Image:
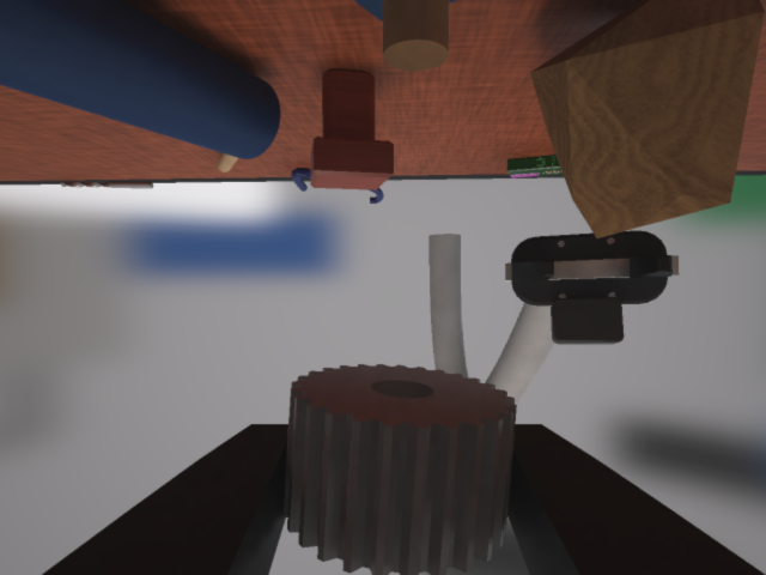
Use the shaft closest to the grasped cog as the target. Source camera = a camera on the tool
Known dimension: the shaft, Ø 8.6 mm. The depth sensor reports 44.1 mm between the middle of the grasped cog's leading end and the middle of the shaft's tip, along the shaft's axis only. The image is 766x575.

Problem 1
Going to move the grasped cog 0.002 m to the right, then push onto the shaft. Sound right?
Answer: Not yet. Tilt the grasped cog's tail end 4° to the right, pivoting on its leading end. Then make that move, and guide it straight on.
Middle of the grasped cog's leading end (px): (402, 388)
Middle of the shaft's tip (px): (415, 56)
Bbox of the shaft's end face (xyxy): [382, 39, 448, 71]
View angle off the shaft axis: 65°
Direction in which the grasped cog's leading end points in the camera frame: [0.07, -1.00, -0.05]
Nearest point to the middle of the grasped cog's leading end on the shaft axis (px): (414, 389)
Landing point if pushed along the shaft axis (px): (403, 58)
